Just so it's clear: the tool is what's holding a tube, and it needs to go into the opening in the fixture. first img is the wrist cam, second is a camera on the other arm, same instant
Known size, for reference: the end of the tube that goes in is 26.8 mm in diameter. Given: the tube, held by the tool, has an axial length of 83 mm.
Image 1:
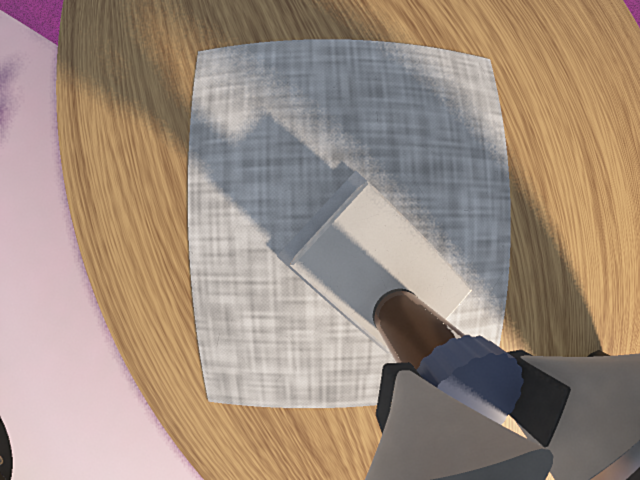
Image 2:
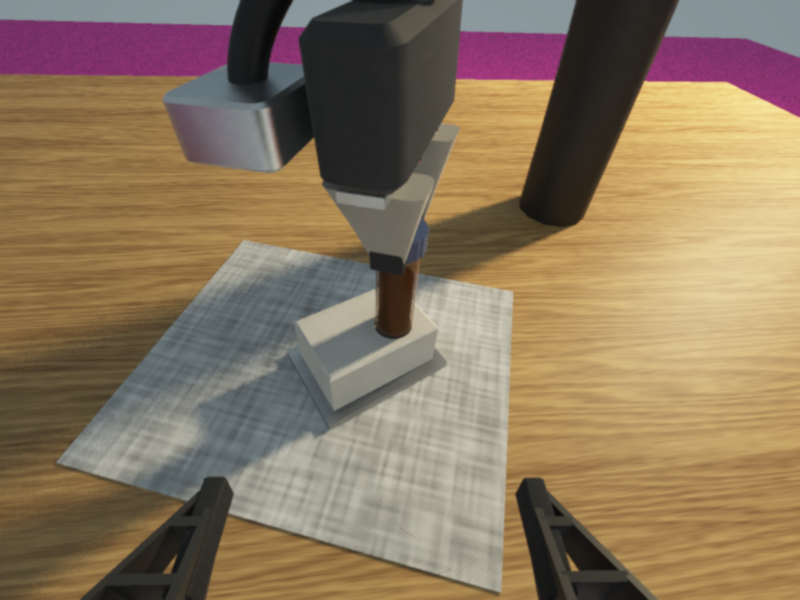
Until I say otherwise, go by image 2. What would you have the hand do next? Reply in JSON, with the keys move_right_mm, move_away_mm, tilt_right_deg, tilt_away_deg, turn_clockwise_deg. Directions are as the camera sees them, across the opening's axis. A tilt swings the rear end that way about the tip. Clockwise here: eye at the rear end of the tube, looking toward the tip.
{"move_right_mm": -0.4, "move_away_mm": -0.1, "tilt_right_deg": 0, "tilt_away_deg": 0, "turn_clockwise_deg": 0}
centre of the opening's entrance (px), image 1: (397, 313)
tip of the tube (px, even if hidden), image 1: (398, 314)
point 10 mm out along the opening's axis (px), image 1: (403, 319)
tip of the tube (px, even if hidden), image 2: (393, 322)
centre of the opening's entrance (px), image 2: (393, 324)
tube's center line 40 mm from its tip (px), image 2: (396, 282)
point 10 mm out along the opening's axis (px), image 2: (393, 314)
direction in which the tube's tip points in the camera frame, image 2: [-0.04, 0.70, 0.72]
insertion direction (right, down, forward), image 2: [-0.04, 0.70, 0.72]
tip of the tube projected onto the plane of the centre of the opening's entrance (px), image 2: (393, 324)
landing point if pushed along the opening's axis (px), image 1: (397, 314)

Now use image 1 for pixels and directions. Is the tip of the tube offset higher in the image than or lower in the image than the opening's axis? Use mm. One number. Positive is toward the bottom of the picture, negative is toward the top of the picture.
+0.3
